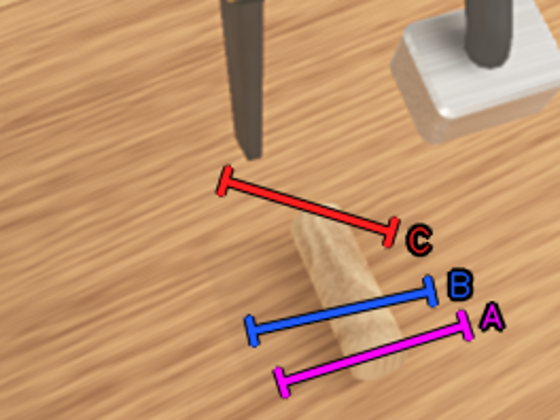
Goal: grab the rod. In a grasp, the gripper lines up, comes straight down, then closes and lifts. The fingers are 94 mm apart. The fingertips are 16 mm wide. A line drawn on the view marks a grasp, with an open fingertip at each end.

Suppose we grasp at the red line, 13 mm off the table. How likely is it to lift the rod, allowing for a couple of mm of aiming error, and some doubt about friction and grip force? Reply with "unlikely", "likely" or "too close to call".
unlikely
